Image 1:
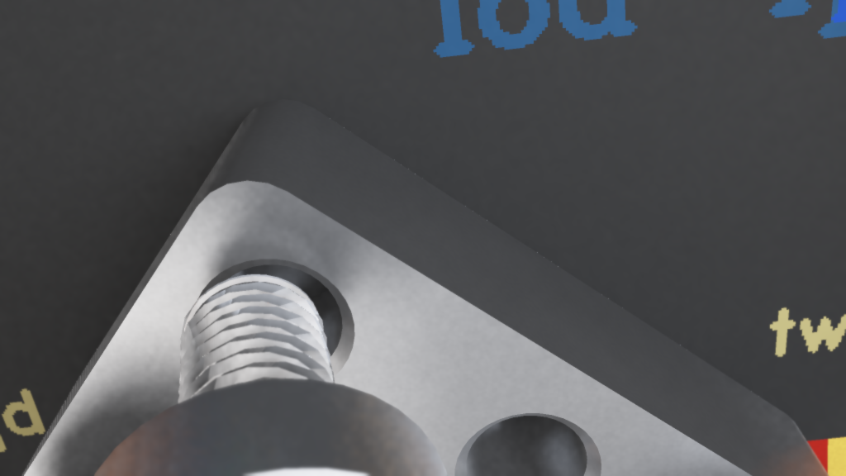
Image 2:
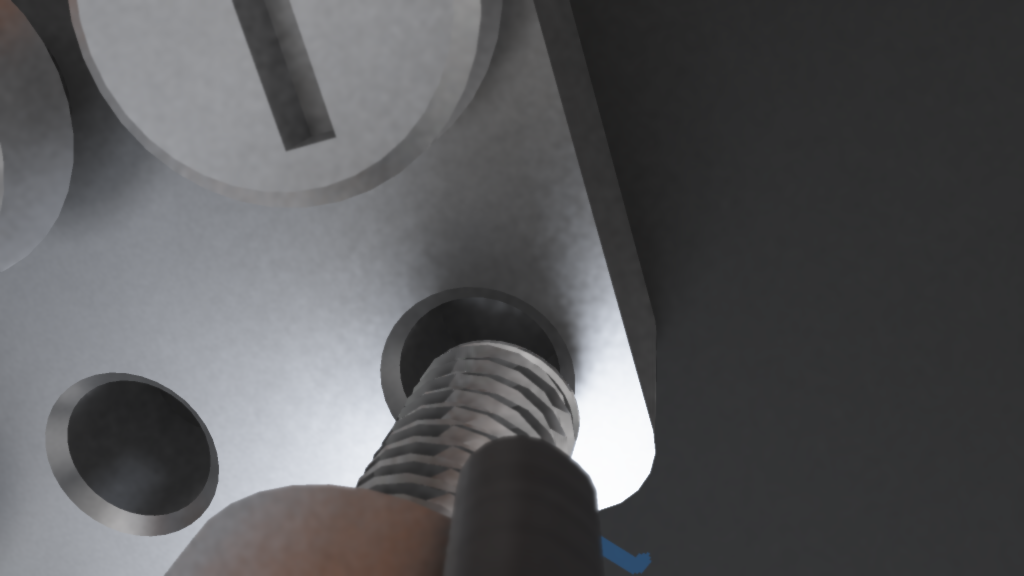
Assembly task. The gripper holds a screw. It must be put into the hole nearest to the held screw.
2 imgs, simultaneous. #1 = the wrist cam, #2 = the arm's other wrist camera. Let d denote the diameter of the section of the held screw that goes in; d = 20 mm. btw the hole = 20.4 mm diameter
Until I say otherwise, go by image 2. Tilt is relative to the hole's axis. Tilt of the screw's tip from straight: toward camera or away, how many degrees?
Toward, 11.0°
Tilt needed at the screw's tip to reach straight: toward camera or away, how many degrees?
Away, 11.0°
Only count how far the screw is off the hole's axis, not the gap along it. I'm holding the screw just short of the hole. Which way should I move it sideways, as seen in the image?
Left.
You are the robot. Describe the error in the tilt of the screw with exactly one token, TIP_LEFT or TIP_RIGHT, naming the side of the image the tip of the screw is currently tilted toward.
TIP_RIGHT
